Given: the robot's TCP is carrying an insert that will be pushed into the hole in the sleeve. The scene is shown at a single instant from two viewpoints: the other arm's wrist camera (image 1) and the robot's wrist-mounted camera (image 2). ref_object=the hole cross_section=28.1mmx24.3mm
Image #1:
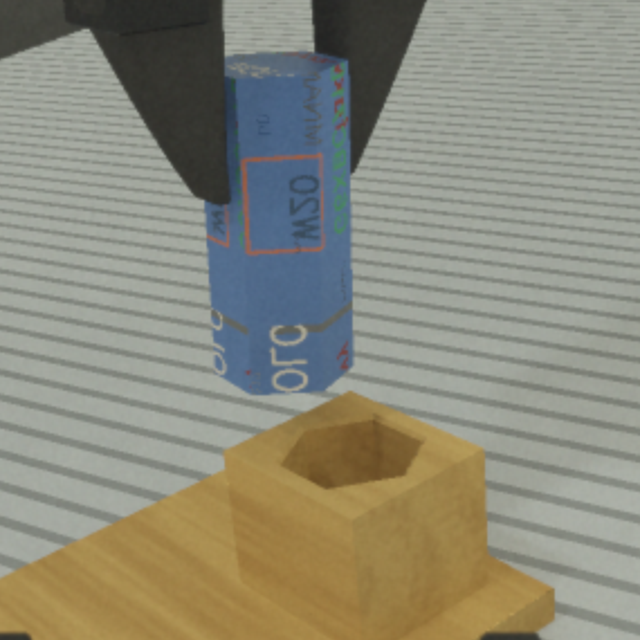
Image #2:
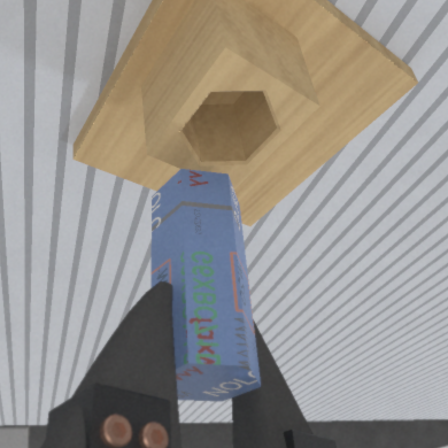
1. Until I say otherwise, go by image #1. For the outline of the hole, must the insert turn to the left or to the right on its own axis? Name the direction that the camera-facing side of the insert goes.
right
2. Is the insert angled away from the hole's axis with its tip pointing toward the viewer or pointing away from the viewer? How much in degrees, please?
toward, 3°
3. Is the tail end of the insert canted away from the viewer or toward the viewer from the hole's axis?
away
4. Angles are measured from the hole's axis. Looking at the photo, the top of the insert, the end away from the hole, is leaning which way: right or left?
right
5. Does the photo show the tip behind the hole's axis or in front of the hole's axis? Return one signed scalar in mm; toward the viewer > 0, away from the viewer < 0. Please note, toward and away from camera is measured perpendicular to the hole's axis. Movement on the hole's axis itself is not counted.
-15
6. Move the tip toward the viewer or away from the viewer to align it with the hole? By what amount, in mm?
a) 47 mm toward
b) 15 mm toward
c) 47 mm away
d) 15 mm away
b
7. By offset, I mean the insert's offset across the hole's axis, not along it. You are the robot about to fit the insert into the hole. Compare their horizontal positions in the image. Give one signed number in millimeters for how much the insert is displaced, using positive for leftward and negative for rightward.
+11 mm
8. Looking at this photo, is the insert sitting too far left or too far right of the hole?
It's sitting too far left.
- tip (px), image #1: (284, 369)
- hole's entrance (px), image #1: (351, 449)
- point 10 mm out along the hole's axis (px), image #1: (347, 403)
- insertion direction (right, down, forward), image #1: [0.11, 0.88, 0.46]
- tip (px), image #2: (196, 200)
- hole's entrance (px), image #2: (230, 131)
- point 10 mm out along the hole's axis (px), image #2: (235, 156)
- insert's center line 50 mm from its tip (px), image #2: (204, 348)
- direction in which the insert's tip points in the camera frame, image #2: [-0.02, -0.87, 0.49]
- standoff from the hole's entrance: 11 mm
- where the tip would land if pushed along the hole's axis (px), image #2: (192, 173)
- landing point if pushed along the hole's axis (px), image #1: (289, 419)
